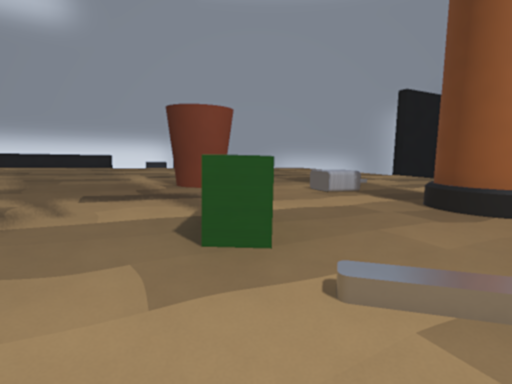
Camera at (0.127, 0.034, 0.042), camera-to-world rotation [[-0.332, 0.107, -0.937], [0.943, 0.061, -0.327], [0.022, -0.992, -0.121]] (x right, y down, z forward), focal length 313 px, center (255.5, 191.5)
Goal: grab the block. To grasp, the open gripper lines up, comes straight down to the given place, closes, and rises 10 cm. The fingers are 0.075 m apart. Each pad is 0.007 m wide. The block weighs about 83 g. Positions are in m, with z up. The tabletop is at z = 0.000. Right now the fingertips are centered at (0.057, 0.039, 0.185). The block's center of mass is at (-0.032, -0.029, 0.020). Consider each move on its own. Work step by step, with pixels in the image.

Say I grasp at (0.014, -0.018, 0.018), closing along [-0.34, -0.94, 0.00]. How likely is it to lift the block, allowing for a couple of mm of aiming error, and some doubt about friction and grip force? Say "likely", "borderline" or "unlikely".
Open fingertips: (168, 201) and (306, 227)
Their height above the table: 0.018 m
Way in: clear.
The fingers overlap it by 0.023 m from their tips.
They only catch its edge, so the first finger pushes it aside.
Answer: unlikely

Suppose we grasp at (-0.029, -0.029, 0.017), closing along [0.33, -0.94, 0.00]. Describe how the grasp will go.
Open fingertips: (171, 198) and (309, 201)
Their height above the table: 0.017 m
Way in: clear.
The fingers overlap it by 0.024 m from their tips.
Width at the pads: 0.030 m
Once gripped, the pads press on it head-on.
Weight: about 83 g
Center of mass: (242, 192), 0.003 m horizontally from the middle of where it's gripped
The pads can hold that.
Answer: It's held firmly, and lifts cleanly.
